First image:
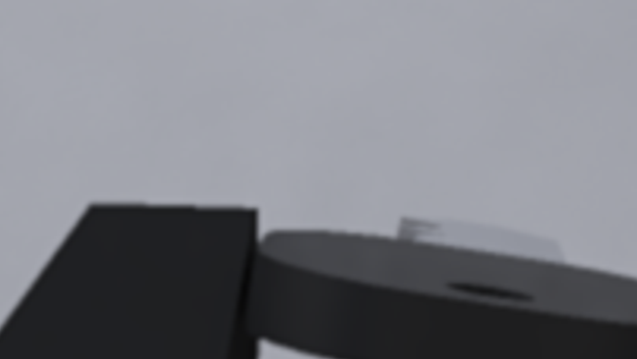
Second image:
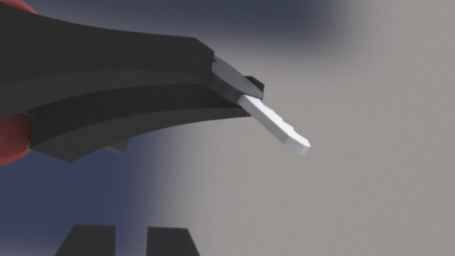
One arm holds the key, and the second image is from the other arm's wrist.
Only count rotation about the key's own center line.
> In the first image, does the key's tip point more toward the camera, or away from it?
Away

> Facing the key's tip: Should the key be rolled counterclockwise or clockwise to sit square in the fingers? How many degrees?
Clockwise, 7.2°

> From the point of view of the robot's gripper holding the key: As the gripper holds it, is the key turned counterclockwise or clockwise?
Clockwise

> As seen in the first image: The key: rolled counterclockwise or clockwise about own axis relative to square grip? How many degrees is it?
Clockwise, 7.2°

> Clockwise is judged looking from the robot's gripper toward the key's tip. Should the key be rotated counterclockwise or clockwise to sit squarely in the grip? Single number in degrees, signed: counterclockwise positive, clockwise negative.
7.2
